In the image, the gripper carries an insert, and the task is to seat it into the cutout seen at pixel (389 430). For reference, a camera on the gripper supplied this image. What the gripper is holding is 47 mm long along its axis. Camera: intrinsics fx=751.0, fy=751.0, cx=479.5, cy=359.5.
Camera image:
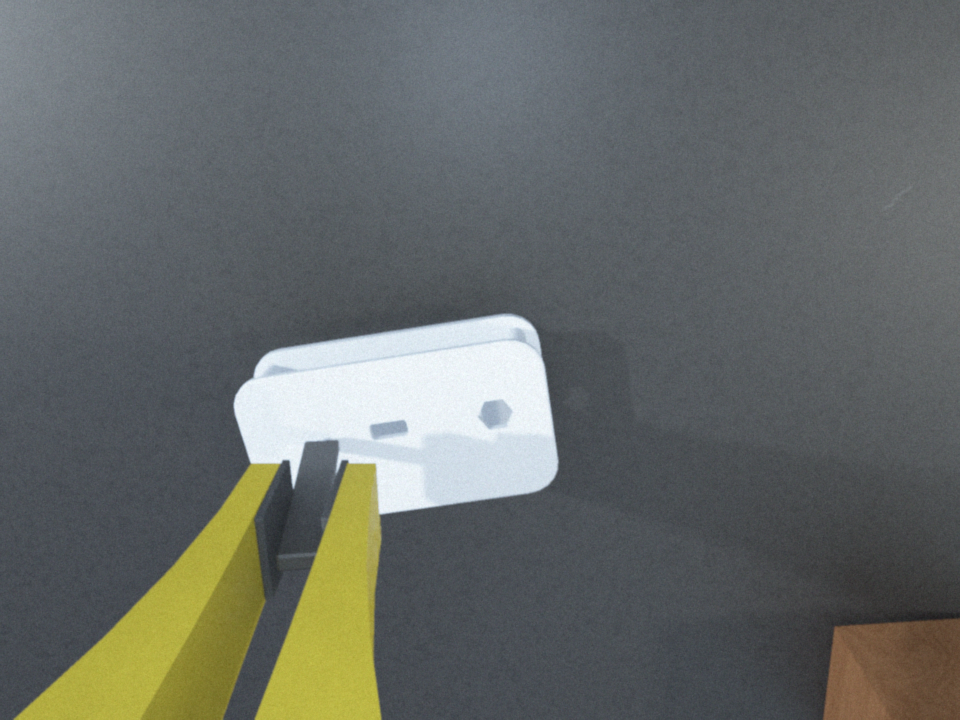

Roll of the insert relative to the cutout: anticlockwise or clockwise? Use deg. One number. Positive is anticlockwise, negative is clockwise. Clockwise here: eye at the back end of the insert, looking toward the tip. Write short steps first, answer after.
Across its tip, its midline runs from [306, 446] to [337, 445]
Matched to the cutout, that would run from [307, 449] to [337, 443]
So it's rolled about 9° clockwise
Final answer: -9

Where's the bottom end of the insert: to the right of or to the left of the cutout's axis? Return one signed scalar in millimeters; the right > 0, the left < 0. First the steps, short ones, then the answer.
Tip at [322, 446], cutout at [389, 430]
Gap along the axis ≈ 2.5 mm
Pushed straight in, it lands at [324, 440]
Its miss has a component of 58.4 px to the left
Scale that way ≈ 4.41 px/mm
Offset = 58.4 / 4.41 = 13.2 mm
Final answer: -13.2

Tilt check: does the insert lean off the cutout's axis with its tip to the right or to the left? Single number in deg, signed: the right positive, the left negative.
-5

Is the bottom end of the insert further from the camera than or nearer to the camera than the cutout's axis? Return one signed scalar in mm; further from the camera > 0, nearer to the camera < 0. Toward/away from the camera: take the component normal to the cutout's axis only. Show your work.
Tip at [322, 446], cutout at [389, 430]
Gap along the axis ≈ 2.5 mm
Pushed straight in, it lands at [324, 440]
Its miss has a component of 28.7 px further from the camera
Scale that way ≈ 3.86 px/mm
Offset = 28.7 / 3.86 = 7.4 mm
Final answer: 7.4

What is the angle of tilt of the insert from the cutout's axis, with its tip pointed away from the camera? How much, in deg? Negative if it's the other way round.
6

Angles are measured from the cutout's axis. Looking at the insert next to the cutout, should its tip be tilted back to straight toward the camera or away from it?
Its tip should be tilted back toward the camera.

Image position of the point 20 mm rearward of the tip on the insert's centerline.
[314, 487]

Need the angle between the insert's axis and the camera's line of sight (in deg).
25

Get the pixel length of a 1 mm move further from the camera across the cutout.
3.9

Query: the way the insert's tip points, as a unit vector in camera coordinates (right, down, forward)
[-0.12, -0.31, 0.94]

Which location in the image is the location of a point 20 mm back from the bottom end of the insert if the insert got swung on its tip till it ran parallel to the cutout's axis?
[302, 494]
